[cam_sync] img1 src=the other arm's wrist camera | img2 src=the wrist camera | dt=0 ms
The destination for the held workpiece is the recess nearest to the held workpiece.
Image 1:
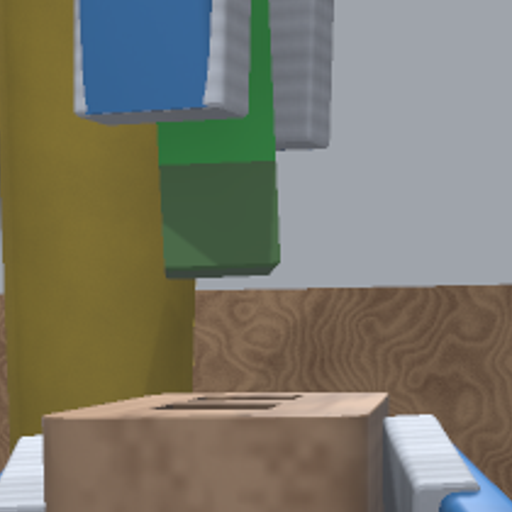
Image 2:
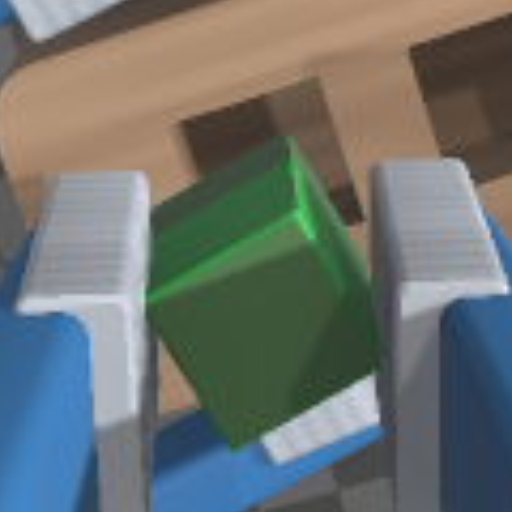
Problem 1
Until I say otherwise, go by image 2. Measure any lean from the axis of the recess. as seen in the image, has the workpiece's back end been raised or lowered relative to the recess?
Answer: it's been raised.
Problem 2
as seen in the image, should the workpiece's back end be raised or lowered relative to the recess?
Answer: it should be lowered.
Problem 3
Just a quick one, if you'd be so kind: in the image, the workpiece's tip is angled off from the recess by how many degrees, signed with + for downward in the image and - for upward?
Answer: +2.4°
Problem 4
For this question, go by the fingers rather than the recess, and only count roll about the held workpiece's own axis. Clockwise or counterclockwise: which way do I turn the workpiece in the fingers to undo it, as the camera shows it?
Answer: clockwise
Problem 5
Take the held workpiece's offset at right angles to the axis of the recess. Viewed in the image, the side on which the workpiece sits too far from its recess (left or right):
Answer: Left
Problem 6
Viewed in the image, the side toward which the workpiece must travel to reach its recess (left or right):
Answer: Right
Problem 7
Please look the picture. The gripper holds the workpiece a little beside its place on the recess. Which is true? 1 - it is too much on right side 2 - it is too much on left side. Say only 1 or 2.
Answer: 2
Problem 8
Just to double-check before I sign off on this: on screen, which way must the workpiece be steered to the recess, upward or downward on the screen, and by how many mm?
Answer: Upward, 1 mm
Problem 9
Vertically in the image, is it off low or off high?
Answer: Low
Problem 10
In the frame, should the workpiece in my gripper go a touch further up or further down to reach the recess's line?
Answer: up
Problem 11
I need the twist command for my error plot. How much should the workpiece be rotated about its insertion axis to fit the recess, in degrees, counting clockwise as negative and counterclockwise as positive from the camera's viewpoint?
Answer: -12.3°
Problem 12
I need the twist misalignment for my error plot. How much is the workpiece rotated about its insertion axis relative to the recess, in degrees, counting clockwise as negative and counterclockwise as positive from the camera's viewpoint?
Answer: 12.3°
